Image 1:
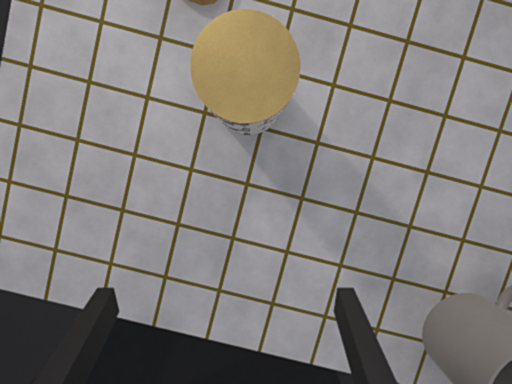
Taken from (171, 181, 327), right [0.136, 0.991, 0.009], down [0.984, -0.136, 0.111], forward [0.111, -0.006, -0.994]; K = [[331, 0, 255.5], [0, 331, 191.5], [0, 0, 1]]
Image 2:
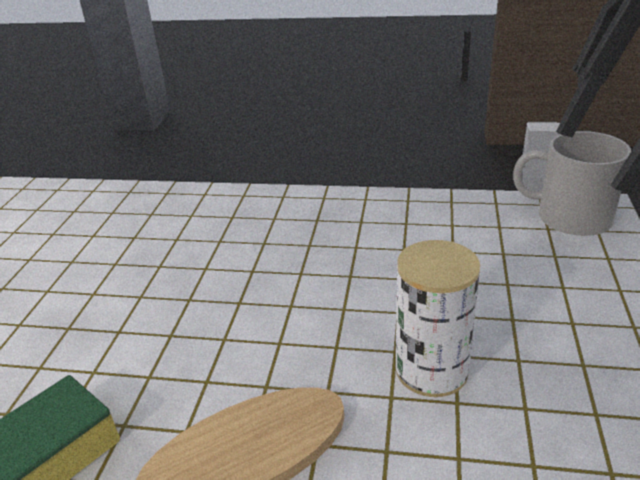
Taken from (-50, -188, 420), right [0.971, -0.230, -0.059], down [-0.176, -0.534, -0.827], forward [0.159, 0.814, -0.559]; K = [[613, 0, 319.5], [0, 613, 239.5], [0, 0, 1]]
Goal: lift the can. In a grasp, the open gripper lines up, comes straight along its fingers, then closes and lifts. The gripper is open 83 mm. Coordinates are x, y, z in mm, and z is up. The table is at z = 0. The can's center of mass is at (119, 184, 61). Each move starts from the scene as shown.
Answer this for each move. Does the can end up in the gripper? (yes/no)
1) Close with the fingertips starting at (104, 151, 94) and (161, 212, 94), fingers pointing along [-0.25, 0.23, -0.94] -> yes
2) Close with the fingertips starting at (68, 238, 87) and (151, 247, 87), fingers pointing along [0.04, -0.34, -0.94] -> no
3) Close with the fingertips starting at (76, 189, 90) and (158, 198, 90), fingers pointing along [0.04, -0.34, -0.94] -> yes
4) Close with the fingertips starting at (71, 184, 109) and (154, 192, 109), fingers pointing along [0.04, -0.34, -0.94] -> yes
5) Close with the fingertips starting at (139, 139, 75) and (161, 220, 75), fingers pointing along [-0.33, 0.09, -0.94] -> no
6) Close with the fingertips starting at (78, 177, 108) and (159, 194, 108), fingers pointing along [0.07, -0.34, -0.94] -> yes
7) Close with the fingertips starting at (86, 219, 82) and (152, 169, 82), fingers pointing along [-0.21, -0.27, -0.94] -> yes
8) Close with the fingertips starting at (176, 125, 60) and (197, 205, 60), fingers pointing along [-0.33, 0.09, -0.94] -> no
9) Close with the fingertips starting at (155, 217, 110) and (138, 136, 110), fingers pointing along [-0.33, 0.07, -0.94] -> no
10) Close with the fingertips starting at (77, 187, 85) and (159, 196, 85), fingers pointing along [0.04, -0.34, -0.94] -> yes
